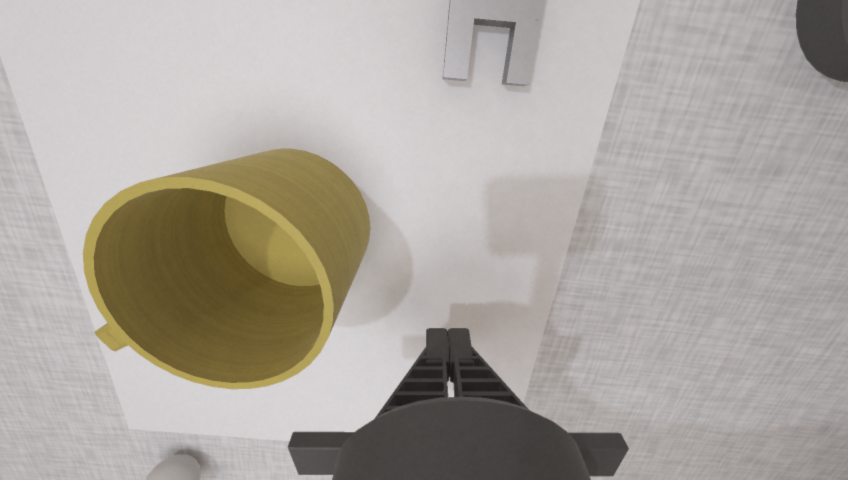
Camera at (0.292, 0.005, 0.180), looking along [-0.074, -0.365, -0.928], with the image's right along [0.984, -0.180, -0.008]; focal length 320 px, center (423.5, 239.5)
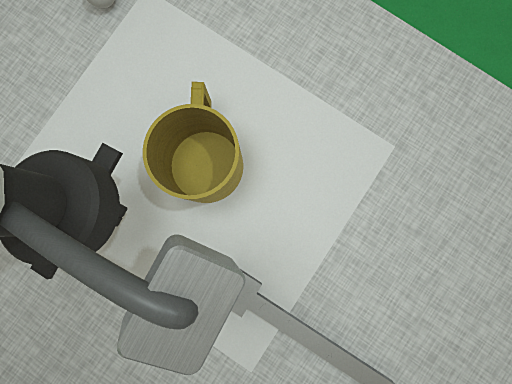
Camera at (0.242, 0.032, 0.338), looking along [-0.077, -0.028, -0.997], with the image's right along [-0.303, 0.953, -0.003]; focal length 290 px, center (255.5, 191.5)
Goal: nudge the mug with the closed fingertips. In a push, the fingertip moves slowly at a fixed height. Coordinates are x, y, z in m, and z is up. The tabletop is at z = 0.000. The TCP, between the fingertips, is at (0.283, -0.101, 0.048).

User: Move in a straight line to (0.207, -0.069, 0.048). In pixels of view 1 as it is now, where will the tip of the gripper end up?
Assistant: (281, 307)

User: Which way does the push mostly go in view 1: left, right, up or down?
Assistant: left

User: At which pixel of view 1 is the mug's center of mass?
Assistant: (262, 250)

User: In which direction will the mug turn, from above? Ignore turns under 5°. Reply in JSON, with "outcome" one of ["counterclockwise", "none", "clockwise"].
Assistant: {"outcome": "clockwise"}
